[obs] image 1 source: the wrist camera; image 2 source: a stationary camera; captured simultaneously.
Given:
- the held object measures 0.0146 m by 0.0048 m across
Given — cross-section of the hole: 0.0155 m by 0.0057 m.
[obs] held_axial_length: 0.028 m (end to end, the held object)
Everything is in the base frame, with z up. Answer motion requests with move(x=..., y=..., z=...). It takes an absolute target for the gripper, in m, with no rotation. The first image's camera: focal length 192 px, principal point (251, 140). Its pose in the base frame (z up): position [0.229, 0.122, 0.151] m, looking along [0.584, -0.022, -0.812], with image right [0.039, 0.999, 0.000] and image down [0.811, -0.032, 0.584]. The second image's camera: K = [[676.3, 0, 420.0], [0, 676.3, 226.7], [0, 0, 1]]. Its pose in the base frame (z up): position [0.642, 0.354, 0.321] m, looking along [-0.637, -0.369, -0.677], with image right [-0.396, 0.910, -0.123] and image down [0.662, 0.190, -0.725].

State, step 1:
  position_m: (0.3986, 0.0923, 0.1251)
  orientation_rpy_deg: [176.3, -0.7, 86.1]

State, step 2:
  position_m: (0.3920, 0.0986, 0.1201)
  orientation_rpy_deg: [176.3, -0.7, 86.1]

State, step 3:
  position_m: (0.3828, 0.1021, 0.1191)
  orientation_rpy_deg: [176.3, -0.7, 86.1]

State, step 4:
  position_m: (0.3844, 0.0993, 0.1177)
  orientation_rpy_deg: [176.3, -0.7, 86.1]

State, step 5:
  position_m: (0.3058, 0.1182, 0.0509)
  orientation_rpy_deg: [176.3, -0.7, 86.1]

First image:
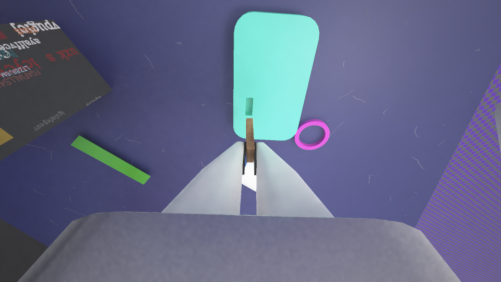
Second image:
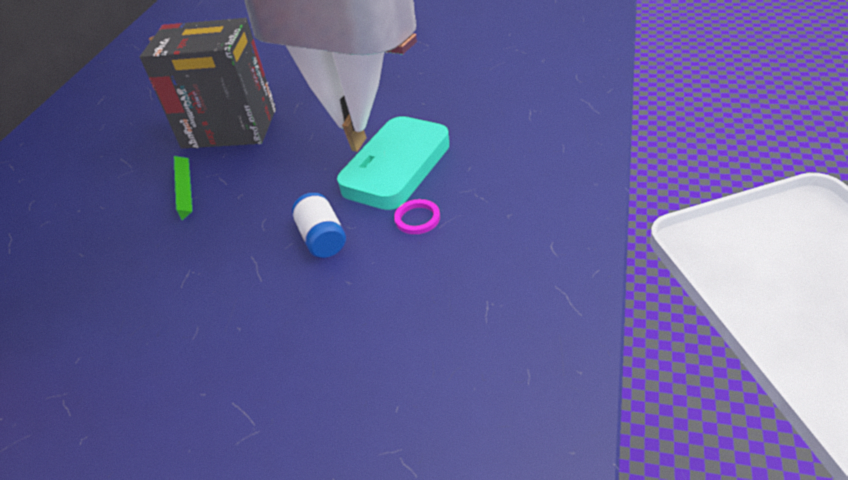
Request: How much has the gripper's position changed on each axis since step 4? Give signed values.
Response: (-0.0786, 0.0189, -0.0668)
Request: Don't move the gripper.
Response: move(x=0.3058, y=0.1182, z=0.0509)
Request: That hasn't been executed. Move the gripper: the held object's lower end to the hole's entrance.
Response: move(x=0.3009, y=0.1182, z=0.0312)
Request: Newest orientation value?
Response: [176.3, -0.7, 86.1]
